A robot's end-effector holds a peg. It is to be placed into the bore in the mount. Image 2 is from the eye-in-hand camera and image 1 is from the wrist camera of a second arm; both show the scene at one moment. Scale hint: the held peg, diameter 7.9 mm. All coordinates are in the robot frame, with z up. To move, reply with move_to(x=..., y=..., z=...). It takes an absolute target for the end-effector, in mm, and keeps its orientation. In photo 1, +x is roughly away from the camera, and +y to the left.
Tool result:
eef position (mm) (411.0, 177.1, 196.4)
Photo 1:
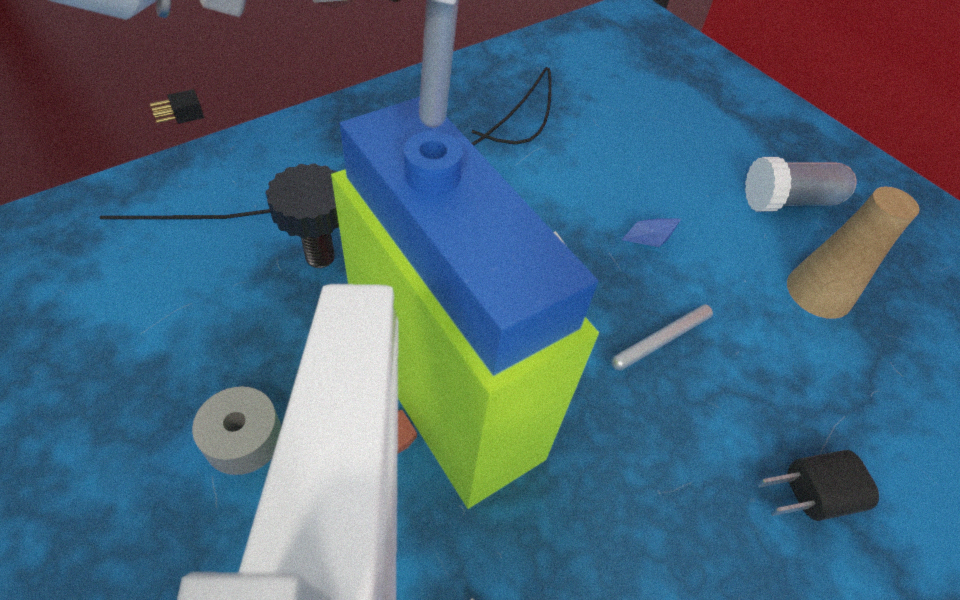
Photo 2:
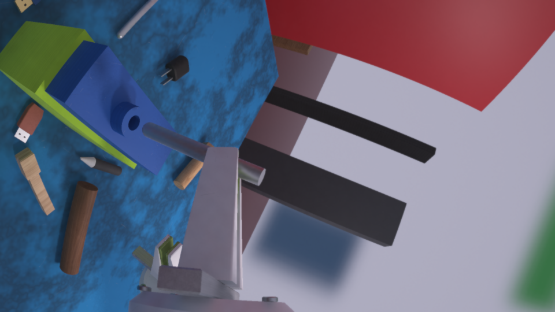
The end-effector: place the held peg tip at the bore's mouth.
move_to(x=410.2, y=176.5, z=187.5)
